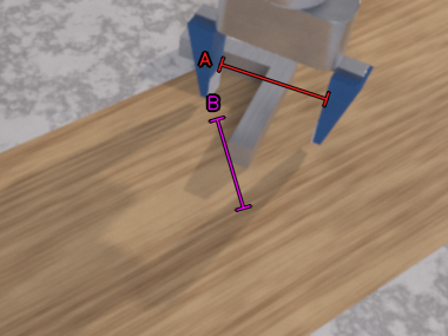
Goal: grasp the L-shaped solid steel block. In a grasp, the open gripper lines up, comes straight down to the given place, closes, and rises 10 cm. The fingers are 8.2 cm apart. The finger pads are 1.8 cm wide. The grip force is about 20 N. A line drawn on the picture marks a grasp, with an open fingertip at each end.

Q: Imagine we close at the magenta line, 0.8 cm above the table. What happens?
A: A finger catches its edge, and pushes it aside.
